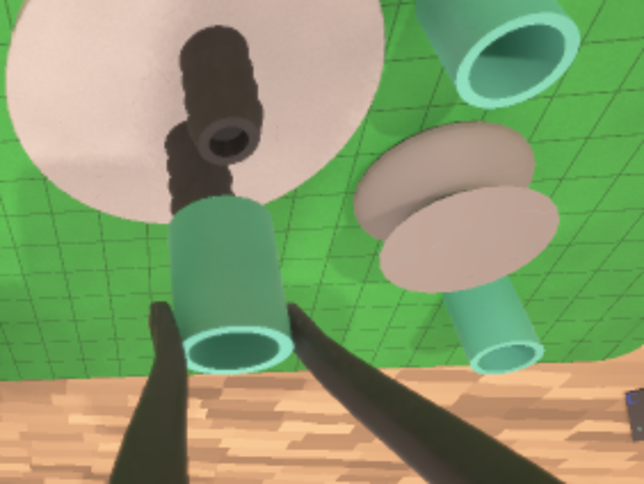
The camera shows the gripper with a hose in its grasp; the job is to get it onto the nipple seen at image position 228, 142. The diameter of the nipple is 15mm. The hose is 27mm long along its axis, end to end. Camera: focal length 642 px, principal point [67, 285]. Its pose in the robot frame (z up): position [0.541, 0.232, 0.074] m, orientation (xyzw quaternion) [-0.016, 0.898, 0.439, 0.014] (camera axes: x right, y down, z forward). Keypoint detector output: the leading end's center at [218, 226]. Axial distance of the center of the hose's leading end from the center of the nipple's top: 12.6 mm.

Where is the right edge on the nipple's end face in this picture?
[260, 135]
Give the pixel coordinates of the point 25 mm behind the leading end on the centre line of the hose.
[232, 343]
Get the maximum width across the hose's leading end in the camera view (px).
104 px
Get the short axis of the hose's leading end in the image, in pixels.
59 px
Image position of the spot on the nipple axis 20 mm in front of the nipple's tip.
[242, 217]
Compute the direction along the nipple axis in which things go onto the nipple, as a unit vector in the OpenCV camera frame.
[0.04, -0.79, 0.61]
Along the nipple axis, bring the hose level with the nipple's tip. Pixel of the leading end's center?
[212, 181]
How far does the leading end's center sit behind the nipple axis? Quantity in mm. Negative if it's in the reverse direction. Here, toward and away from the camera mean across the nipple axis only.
9
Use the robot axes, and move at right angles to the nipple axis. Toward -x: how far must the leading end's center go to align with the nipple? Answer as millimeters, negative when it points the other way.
1
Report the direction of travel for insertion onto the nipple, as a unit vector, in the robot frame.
[0.00, 0.00, -1.00]
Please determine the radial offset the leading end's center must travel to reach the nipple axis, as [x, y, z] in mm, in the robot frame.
[-1.2, -10.3, 0.0]
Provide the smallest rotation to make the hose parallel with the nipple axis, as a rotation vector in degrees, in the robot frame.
[7, 1, 0]
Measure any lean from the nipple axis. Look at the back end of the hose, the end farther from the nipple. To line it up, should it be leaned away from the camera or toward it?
Toward it
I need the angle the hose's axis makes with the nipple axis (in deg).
7°
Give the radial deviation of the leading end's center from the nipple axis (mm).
10 mm
